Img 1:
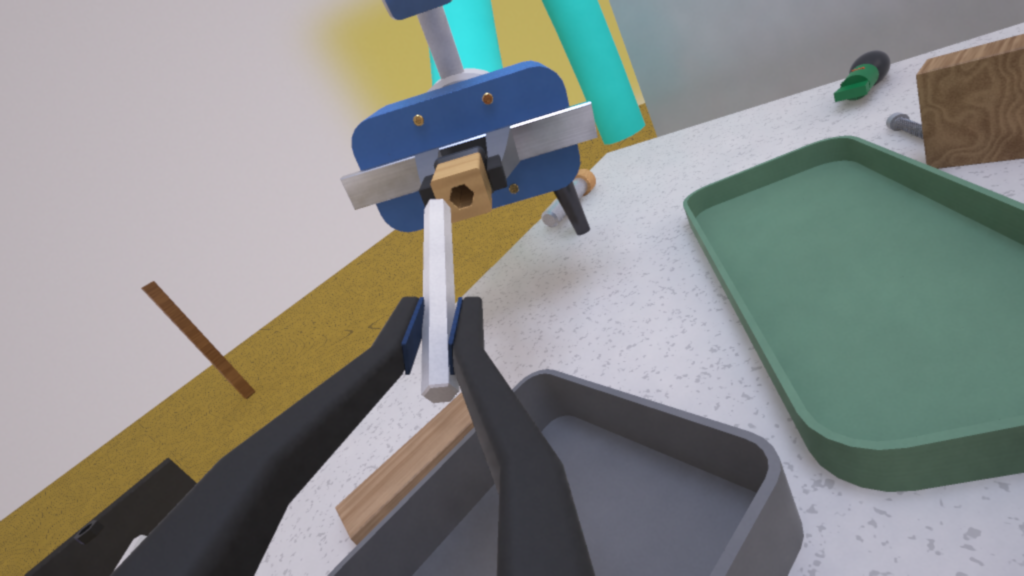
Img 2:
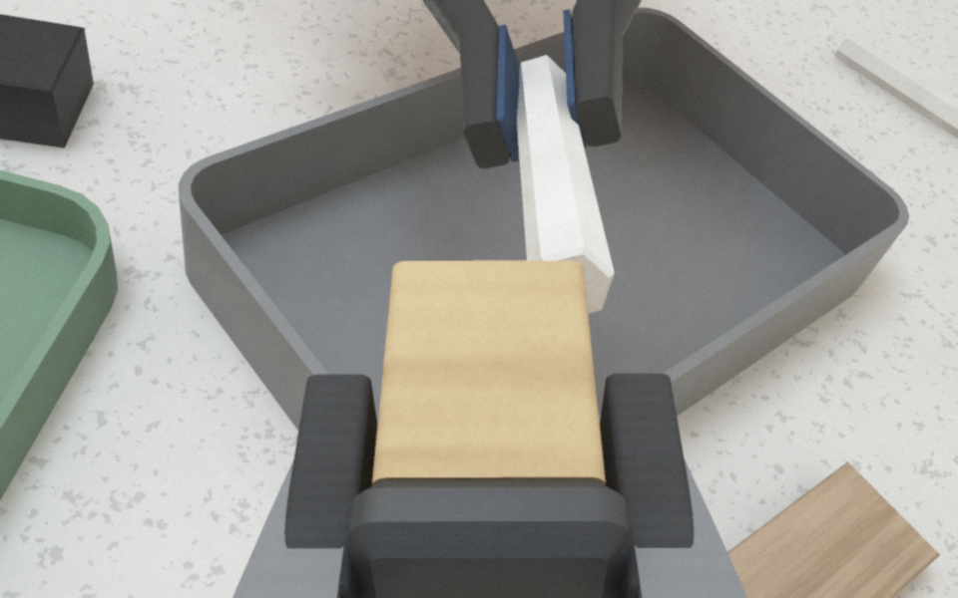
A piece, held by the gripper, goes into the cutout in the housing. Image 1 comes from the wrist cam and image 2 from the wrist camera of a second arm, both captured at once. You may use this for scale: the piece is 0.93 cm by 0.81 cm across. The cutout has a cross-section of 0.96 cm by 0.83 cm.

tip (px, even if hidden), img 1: x=437, y=207
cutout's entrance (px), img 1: x=461, y=196
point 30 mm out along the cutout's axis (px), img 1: x=457, y=226
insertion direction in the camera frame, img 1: [-0.05, -0.48, 0.88]
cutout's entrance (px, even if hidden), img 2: x=488, y=320
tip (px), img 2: x=572, y=286
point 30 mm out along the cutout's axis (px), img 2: x=487, y=143
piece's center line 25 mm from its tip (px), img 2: x=557, y=194
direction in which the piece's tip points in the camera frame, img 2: [-0.01, 0.49, -0.87]
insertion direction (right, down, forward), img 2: [0.00, 0.72, -0.69]
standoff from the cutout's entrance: 4.9 mm
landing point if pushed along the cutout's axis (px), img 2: x=575, y=320
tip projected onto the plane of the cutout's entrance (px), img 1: x=438, y=203
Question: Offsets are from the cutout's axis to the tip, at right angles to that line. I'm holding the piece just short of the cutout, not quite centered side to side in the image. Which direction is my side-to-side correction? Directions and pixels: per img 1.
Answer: Rightward.
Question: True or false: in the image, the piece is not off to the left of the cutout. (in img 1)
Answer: False
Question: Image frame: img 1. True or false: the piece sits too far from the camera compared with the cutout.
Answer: True
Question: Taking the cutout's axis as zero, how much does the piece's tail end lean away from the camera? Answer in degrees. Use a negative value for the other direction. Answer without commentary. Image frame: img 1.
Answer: 15
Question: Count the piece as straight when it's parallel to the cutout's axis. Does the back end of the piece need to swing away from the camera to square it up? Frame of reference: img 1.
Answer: No
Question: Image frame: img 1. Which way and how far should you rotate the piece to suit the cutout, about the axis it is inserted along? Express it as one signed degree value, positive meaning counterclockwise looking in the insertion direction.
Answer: +16°
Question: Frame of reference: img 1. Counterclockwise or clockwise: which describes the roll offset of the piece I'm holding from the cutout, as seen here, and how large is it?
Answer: Clockwise, 16°.
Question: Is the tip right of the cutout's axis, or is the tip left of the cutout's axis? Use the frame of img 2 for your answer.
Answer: right
